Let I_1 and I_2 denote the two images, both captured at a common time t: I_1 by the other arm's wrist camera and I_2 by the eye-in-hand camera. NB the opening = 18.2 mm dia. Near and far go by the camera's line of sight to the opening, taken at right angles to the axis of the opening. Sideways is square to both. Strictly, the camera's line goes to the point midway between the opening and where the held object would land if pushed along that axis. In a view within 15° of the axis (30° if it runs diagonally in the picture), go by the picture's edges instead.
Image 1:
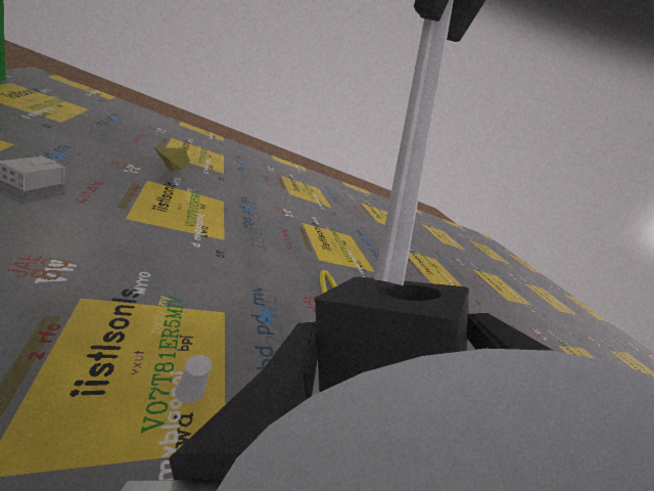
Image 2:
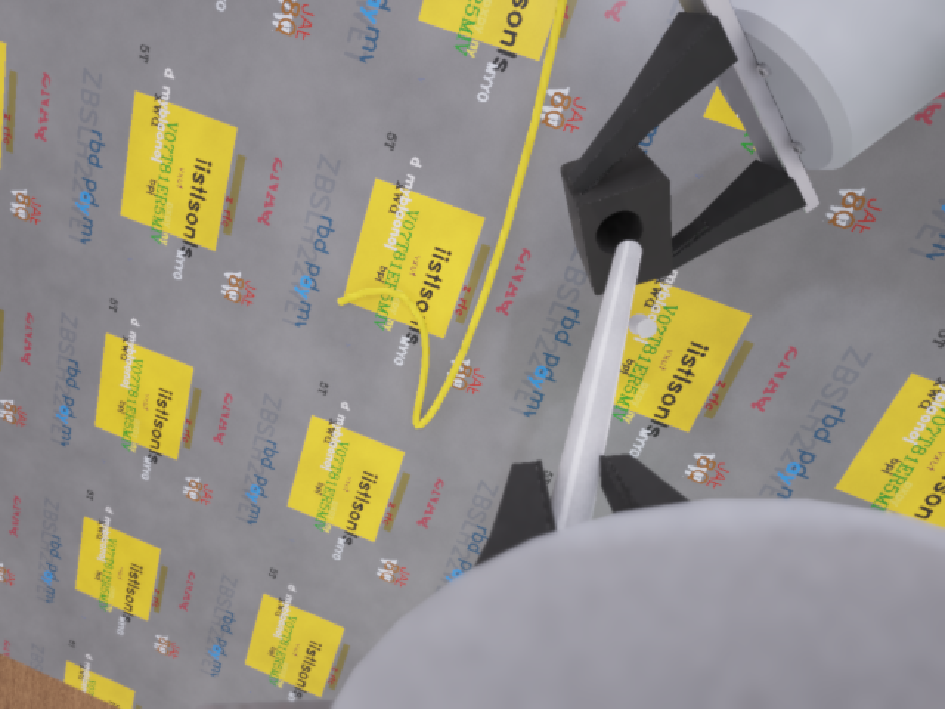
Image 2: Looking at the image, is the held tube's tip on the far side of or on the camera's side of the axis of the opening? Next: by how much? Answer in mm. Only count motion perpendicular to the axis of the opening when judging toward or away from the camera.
Far side, 7.9 mm

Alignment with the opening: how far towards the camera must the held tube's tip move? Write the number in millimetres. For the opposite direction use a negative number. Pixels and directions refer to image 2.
7.9

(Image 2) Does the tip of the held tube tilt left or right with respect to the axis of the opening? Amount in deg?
Right, 19°

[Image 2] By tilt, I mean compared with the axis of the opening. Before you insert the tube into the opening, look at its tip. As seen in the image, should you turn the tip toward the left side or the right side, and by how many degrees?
The left side, 19 degrees
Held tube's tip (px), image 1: (388, 283)
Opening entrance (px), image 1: (412, 292)
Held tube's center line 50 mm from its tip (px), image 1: (413, 147)
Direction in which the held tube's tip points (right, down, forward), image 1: [-0.21, 0.97, -0.14]
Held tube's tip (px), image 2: (628, 251)
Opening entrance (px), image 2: (619, 233)
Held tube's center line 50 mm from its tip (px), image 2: (610, 333)
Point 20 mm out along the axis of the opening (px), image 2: (634, 259)
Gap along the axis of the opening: 2.9 mm
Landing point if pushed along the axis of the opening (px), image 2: (626, 247)
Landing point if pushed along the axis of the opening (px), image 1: (388, 291)

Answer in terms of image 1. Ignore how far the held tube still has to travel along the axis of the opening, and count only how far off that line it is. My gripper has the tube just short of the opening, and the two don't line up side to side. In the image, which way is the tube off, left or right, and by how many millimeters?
Left, 7.9 mm

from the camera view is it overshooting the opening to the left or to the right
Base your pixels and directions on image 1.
to the left
